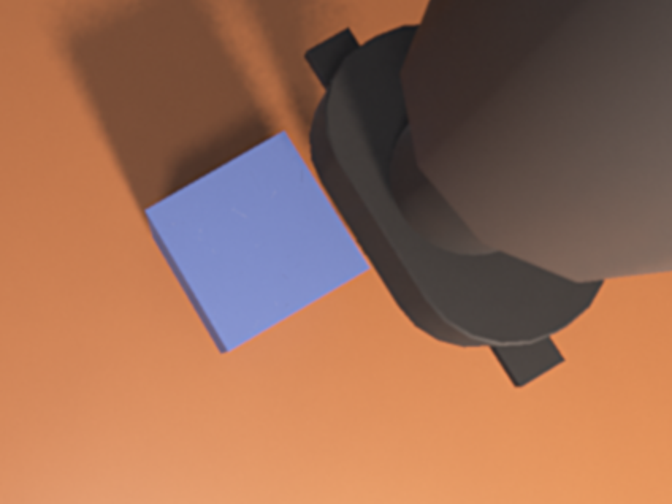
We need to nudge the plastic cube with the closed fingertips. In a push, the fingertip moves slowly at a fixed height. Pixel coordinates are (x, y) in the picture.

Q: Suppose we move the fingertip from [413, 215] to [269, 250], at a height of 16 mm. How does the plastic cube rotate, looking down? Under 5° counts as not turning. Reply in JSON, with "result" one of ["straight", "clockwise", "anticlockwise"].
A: {"result": "straight"}
